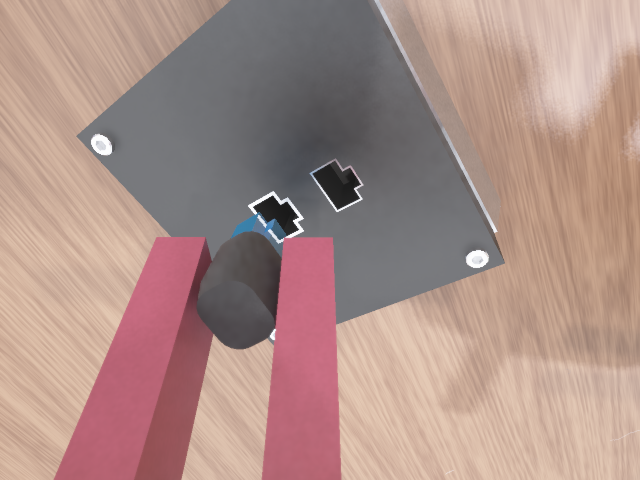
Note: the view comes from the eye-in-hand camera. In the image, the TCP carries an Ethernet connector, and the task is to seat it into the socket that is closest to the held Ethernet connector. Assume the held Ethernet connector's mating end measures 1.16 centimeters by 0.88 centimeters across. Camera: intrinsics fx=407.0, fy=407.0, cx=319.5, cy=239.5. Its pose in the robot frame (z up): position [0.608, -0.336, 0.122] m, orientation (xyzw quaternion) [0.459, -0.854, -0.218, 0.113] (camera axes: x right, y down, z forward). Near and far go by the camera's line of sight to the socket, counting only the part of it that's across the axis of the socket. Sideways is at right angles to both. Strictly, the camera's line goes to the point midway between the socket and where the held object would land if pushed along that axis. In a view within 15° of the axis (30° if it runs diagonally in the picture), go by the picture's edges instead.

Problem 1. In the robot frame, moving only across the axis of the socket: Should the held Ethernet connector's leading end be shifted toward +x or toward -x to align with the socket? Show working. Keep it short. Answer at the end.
Move to the right ≈ 1.1 mm, along [-0.86, -0.50, 0.09]
Move away from the viewer ≈ 1.2 mm, along [-0.51, 0.85, -0.15]
x: 1.1 × -0.86 + 1.2 × -0.51 = -1.6 mm
Answer: -x
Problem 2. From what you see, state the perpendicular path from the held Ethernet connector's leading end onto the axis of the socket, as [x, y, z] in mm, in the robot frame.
[-1.6, 0.4, -0.1]
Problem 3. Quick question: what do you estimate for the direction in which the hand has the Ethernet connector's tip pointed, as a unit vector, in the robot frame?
[-0.07, 0.06, -1.00]
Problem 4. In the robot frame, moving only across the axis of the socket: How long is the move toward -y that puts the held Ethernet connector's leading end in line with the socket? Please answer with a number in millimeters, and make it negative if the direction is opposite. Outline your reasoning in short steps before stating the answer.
Move to the right ≈ 1.1 mm, along [-0.86, -0.50, 0.09]
Move away from the viewer ≈ 1.2 mm, along [-0.51, 0.85, -0.15]
y: 1.1 × -0.5 + 1.2 × 0.85 = 0.5 mm
Answer: -0.5
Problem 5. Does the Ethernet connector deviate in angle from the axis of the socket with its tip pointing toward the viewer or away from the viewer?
away
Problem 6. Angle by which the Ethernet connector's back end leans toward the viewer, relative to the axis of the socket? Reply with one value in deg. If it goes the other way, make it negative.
14
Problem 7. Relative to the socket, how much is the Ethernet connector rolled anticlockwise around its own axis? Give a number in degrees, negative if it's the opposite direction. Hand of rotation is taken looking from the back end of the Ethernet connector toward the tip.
-2
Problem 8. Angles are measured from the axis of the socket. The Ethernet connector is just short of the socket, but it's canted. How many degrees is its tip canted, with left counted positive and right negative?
+3°
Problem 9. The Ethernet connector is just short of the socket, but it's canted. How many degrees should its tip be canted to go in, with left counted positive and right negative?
-3°
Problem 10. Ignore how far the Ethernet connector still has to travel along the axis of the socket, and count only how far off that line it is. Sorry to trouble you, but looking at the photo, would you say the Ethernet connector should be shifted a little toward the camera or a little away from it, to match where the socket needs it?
away
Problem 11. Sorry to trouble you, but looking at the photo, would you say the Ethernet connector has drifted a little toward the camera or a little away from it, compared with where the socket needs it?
toward
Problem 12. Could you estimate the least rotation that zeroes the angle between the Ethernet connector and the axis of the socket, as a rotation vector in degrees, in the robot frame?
[-14, -4, 1]
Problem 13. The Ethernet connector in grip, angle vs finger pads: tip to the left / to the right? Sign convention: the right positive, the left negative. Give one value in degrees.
0
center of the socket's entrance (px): (276, 218)
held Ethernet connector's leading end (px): (262, 237)
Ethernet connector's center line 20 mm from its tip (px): (249, 275)
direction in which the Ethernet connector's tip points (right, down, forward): [0.00, -0.39, 0.92]
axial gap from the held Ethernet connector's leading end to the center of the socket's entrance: 11.7 mm
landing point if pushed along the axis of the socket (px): (274, 213)
